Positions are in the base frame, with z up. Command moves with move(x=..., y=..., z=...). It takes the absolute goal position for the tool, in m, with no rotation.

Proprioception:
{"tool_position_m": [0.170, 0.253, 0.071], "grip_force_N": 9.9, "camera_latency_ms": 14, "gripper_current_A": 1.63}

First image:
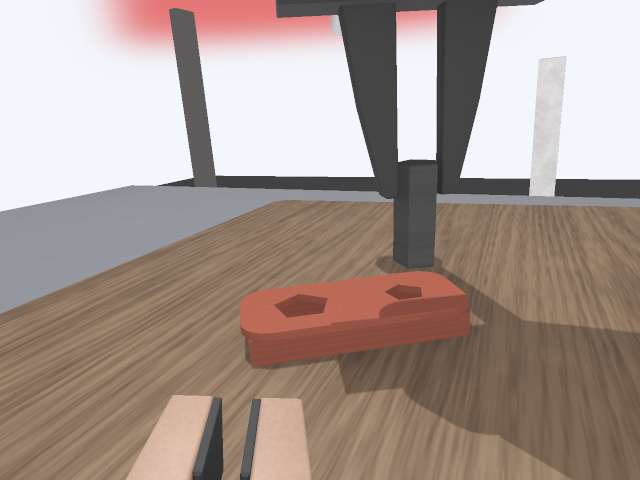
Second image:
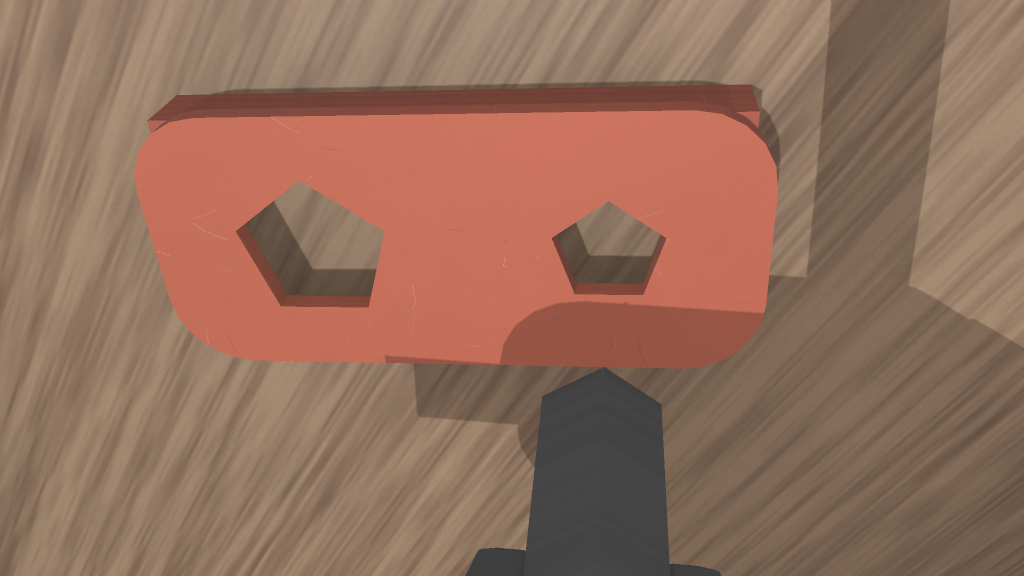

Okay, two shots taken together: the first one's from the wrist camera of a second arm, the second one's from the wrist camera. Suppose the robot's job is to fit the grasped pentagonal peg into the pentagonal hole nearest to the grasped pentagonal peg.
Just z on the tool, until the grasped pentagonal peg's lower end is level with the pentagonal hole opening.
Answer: move(x=0.170, y=0.253, z=0.049)
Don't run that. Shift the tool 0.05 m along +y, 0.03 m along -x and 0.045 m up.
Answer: move(x=0.140, y=0.303, z=0.116)
